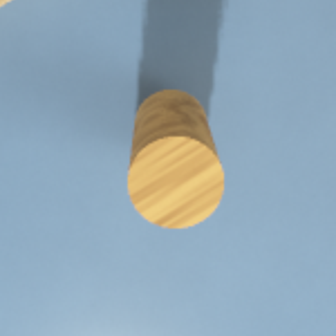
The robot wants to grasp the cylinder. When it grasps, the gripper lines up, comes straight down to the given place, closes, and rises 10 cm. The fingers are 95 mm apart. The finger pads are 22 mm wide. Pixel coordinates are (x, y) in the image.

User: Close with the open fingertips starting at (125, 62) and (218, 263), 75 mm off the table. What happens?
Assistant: It's held firmly, and lifts cleanly.
